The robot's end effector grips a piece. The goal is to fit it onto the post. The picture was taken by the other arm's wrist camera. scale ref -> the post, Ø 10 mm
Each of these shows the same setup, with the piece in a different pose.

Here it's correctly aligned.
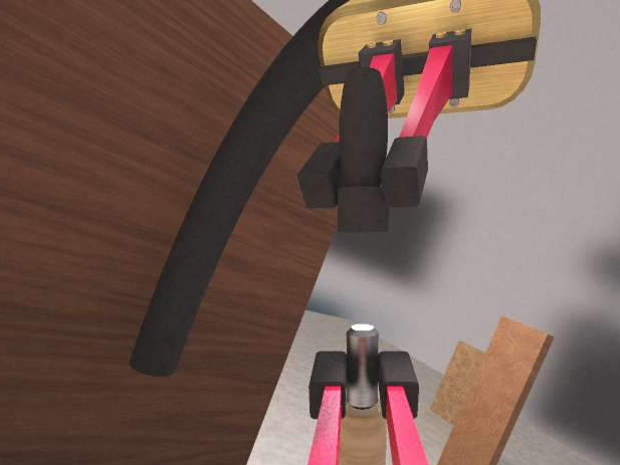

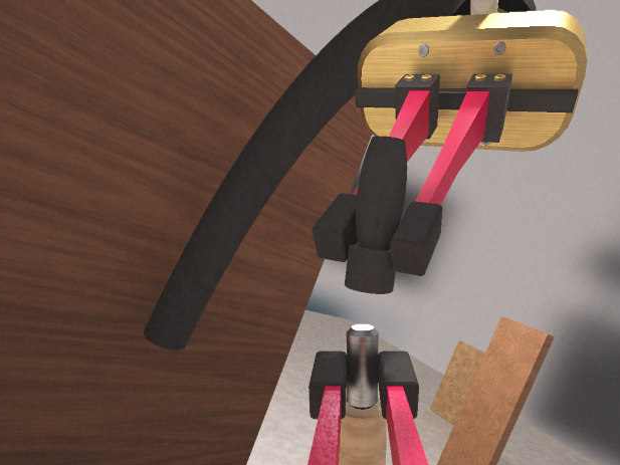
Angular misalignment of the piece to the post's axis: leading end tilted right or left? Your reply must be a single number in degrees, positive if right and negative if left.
-7

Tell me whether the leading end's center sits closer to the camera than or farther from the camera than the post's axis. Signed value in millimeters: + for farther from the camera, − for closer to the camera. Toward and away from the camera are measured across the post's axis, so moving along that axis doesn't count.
0.4

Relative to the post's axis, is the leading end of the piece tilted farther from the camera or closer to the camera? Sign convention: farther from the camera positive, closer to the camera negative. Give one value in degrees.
2

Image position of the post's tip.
(362, 327)

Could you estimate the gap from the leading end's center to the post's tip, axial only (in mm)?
12.2

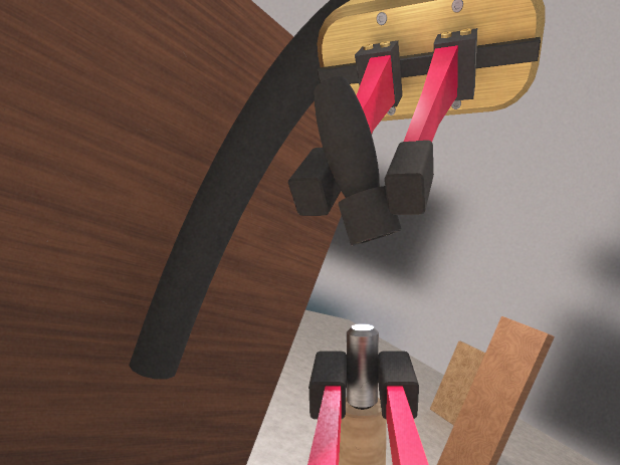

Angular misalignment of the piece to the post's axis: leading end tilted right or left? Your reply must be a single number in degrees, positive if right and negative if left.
17

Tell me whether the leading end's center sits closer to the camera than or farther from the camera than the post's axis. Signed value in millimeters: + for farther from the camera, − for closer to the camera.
-5.2

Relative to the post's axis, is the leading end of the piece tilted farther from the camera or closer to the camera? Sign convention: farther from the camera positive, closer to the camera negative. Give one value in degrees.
-5

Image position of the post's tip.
(362, 327)

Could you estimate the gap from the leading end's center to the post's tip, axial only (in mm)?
27.3
